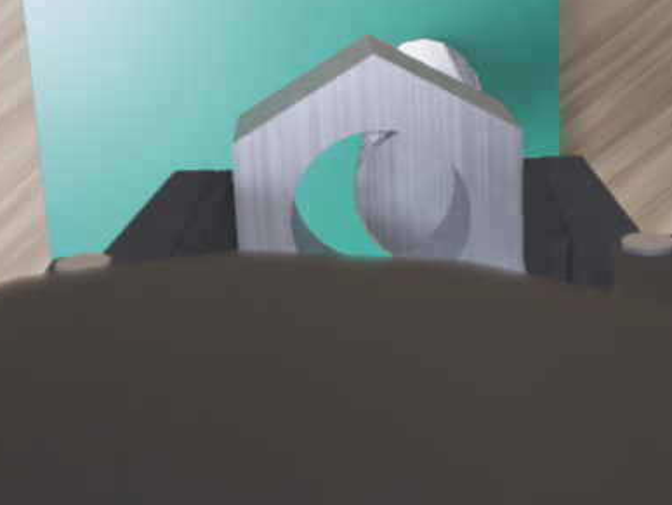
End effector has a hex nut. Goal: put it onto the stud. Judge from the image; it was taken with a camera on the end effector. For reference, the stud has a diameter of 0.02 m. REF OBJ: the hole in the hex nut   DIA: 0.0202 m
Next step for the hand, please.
Swing the hex nut's back end 4.1° left, pivoting on its leading end. Move the hex nut 7.2 mm right and 2.2 mm toward the bottom of the picture. Then slide it straight on.
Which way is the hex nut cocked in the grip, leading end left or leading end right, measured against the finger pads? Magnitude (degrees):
left, 4.1°
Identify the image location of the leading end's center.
[373, 181]
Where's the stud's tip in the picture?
[430, 195]
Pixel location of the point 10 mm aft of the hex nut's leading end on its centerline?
[377, 201]
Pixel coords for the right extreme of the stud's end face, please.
[503, 195]
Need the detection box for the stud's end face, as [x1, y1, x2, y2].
[359, 125, 502, 264]
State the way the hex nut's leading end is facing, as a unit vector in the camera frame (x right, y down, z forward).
[-0.06, -0.24, 0.97]
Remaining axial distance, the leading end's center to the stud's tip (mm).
Hard to tell from nearly end-on: roughly 0 to 7 mm. A side view would help.
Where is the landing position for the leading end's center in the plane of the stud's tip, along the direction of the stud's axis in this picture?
[373, 178]
